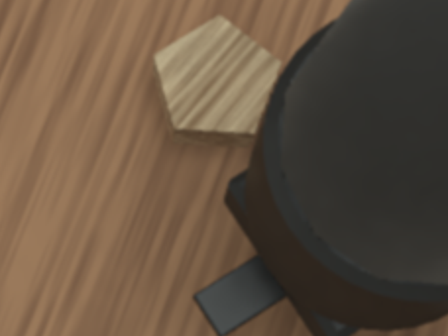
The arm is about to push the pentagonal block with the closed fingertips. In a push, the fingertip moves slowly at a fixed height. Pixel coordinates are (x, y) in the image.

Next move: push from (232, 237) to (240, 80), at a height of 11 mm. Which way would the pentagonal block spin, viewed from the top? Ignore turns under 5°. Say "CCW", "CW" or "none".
CCW
